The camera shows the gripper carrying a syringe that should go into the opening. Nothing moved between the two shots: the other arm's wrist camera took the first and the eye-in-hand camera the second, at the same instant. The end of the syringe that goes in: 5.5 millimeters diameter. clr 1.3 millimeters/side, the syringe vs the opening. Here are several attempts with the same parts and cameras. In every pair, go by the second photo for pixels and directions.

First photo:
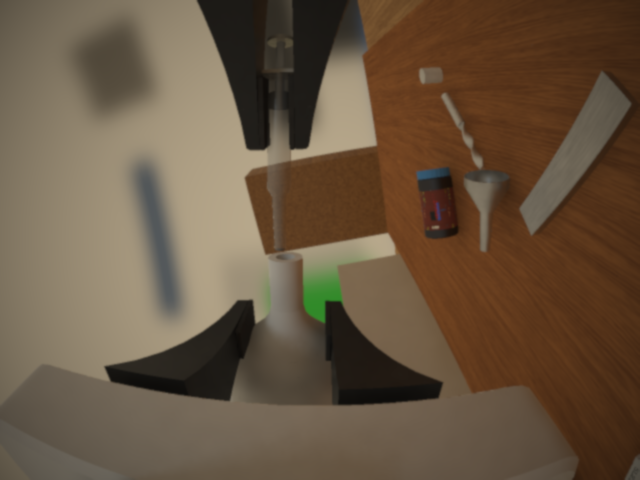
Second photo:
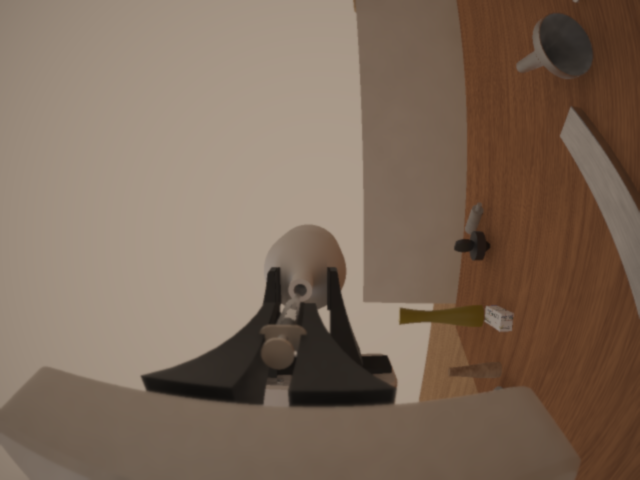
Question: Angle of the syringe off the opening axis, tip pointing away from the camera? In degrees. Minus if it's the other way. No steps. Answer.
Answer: +4
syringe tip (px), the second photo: [297, 297]

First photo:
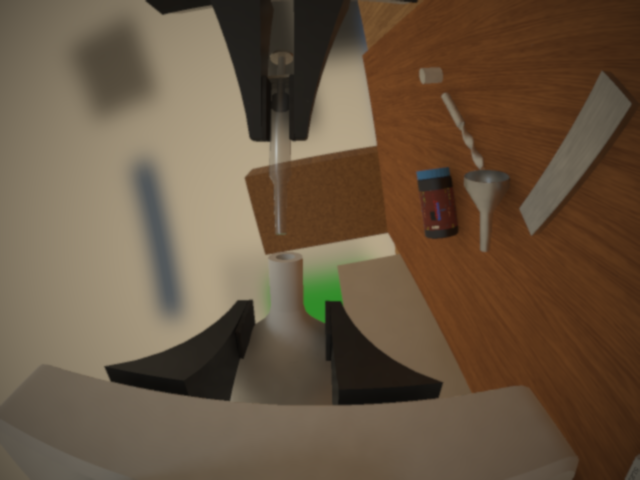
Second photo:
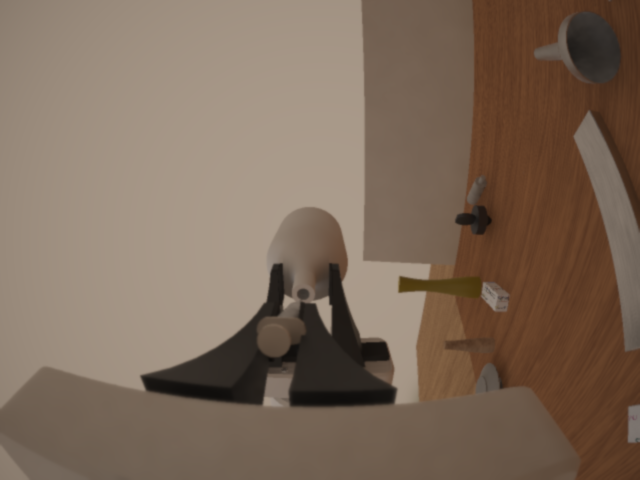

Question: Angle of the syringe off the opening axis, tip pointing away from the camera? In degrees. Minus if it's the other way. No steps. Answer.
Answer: +20
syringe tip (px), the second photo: [300, 303]

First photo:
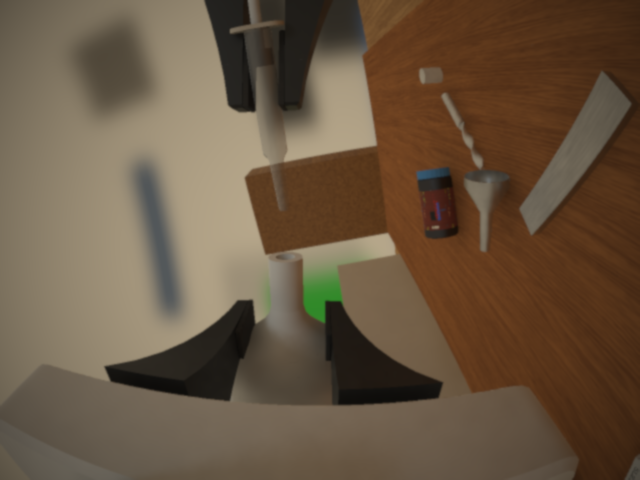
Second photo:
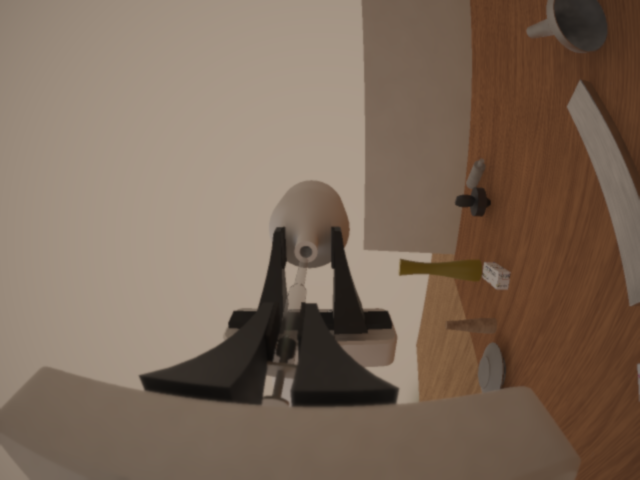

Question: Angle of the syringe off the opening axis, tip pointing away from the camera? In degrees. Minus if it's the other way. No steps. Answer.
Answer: -20
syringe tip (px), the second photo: [304, 260]

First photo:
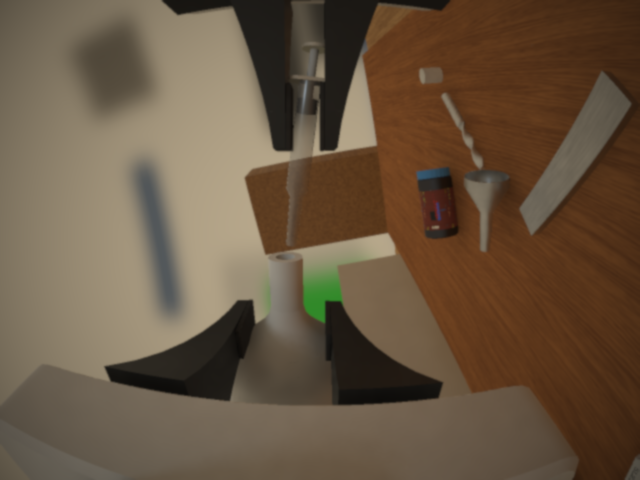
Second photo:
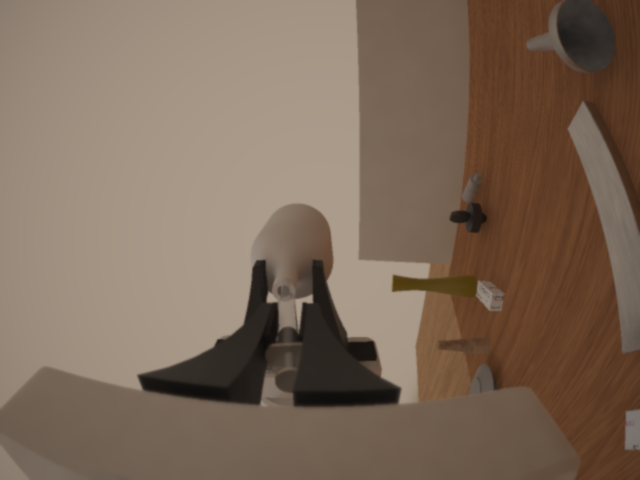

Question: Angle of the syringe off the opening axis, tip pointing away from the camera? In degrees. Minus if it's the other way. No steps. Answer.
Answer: +2
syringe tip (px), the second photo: [285, 280]

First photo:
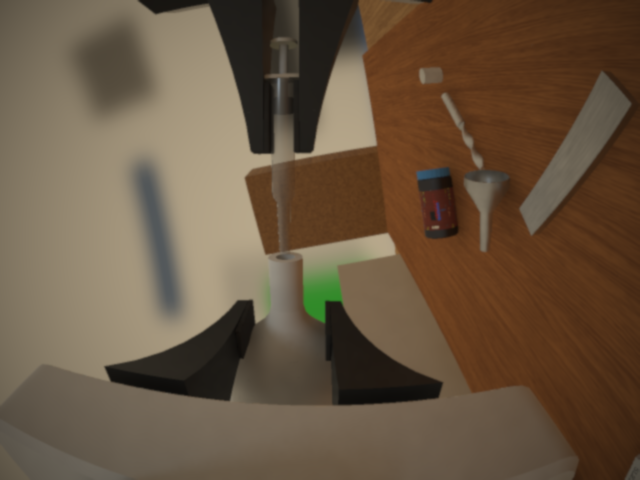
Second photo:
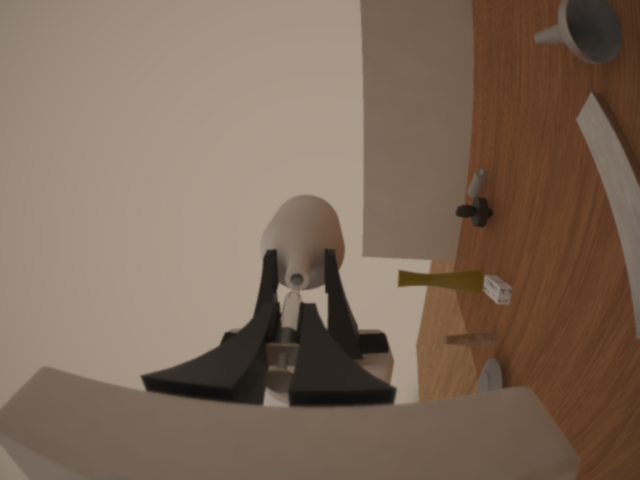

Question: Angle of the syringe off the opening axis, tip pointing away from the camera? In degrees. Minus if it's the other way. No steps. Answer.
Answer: 0
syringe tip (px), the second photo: [296, 280]
